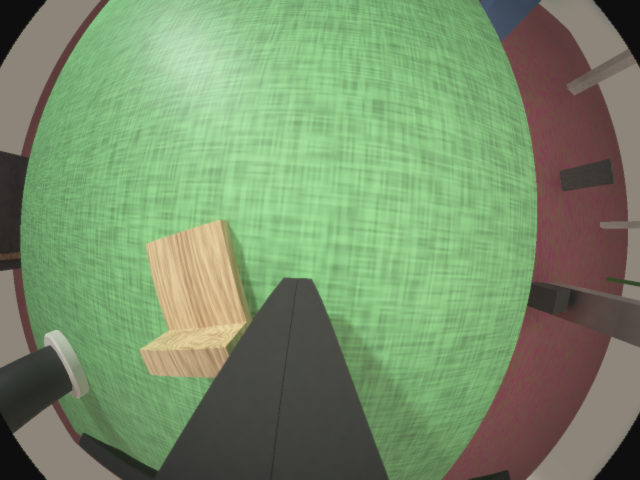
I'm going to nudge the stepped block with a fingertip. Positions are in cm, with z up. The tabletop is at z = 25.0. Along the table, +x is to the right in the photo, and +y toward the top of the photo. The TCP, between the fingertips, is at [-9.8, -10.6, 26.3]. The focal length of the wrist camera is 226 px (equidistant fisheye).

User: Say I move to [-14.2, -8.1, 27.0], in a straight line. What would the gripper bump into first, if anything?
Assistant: Nothing
